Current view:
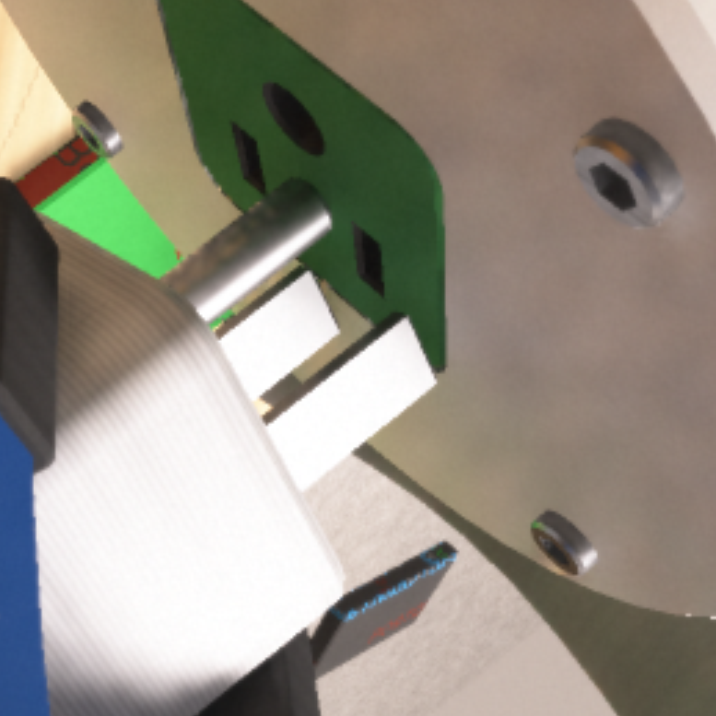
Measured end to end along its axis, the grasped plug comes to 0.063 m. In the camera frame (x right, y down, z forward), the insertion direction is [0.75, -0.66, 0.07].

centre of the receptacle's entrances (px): [301, 169]
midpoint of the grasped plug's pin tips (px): [344, 265]
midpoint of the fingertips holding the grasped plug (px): [54, 464]
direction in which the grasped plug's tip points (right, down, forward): [0.78, -0.62, 0.10]
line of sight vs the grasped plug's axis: 70.6 degrees
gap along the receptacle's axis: 1 mm
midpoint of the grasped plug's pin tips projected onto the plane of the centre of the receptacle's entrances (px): [350, 260]
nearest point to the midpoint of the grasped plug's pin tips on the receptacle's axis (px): [294, 175]

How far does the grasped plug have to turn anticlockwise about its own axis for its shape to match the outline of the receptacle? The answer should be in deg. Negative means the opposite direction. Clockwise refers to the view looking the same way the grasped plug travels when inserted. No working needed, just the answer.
-30.6

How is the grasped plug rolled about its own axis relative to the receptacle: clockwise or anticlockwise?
anticlockwise

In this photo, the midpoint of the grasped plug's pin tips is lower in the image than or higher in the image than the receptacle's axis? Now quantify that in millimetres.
lower, 7 mm

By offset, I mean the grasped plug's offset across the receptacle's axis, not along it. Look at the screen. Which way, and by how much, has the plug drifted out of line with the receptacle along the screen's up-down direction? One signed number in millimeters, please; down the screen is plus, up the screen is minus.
+7 mm

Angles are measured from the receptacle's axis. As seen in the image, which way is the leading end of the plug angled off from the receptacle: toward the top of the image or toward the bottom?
bottom

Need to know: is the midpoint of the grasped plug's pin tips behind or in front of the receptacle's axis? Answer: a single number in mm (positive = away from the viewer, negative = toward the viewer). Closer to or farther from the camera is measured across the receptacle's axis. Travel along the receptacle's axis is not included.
5
